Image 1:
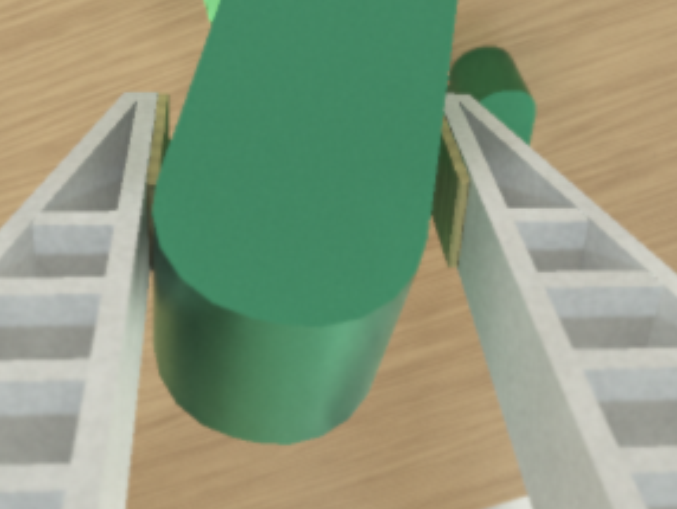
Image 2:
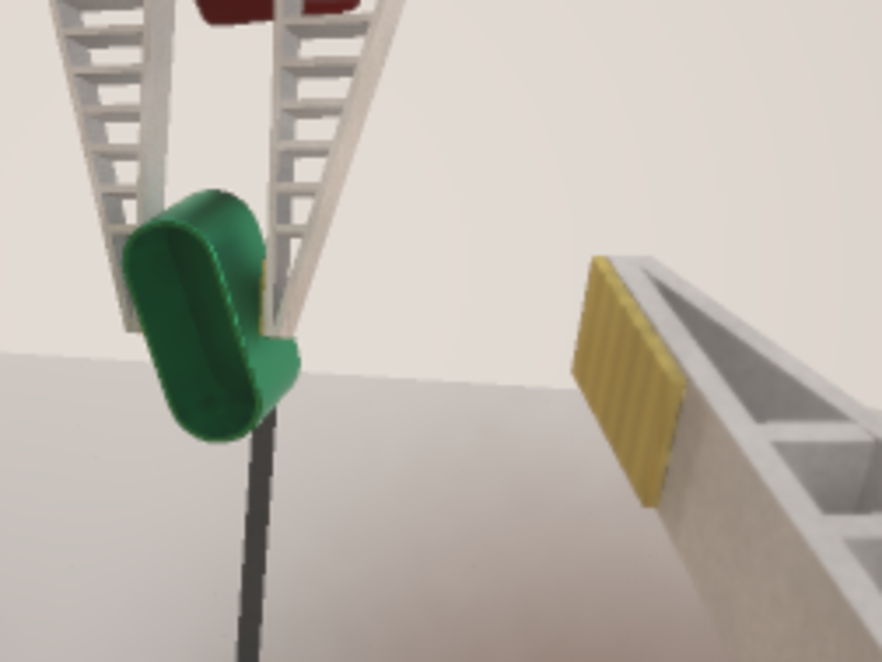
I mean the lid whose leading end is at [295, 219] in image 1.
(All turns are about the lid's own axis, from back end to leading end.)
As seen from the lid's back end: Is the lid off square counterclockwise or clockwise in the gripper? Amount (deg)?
Clockwise, 13°

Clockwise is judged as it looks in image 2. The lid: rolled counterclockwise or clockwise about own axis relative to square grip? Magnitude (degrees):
Counterclockwise, 13°

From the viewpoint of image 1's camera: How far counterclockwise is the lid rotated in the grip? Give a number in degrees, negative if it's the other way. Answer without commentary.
-13

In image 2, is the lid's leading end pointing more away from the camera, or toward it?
Toward

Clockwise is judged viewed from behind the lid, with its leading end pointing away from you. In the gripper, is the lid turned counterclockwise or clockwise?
Clockwise
